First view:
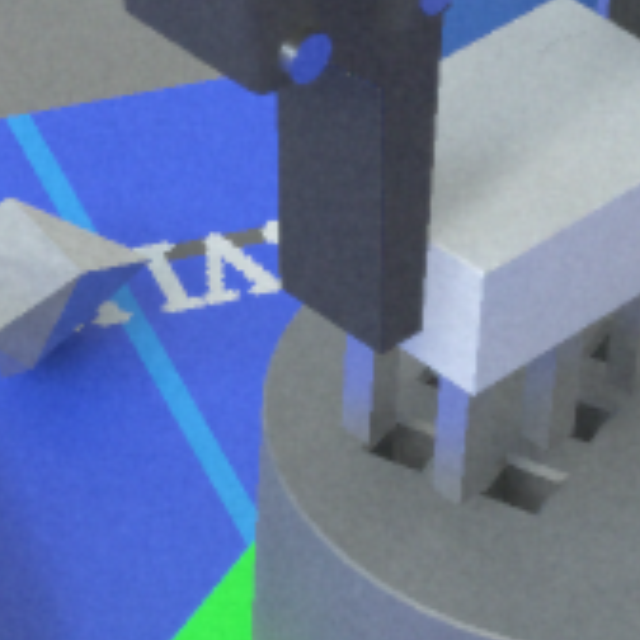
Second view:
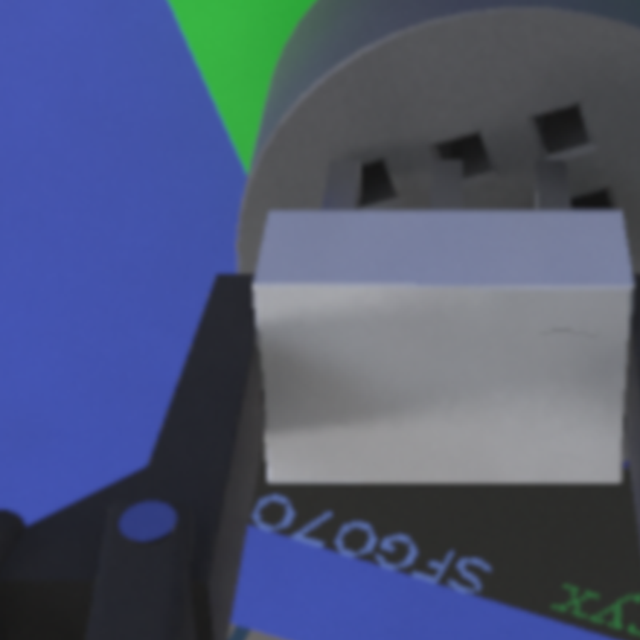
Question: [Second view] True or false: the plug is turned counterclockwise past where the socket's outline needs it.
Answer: False
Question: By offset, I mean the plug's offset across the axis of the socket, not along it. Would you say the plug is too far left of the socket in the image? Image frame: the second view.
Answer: Yes
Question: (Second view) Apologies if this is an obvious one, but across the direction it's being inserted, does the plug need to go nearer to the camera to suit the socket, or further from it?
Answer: nearer
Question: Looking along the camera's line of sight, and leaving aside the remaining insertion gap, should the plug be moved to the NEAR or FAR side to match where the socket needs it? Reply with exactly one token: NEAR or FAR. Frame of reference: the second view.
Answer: NEAR
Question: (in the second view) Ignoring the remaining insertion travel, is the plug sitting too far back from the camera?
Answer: Yes.
